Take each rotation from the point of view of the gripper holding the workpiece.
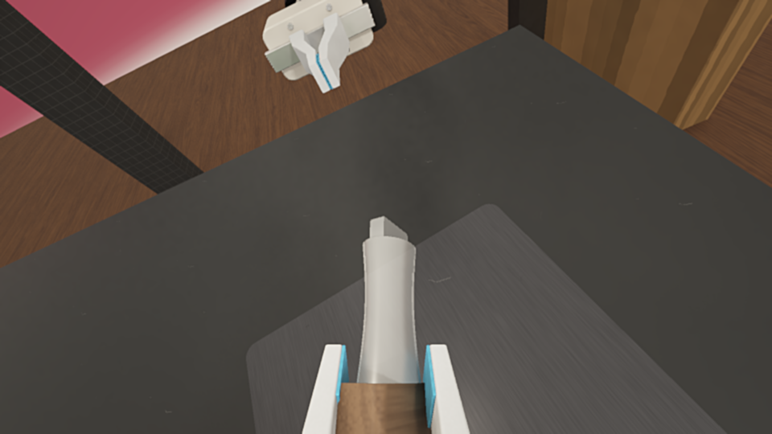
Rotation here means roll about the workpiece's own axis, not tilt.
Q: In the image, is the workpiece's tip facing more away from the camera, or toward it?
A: away
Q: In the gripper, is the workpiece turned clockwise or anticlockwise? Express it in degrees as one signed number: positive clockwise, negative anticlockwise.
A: -31
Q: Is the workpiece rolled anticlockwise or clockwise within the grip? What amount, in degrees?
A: anticlockwise, 31°
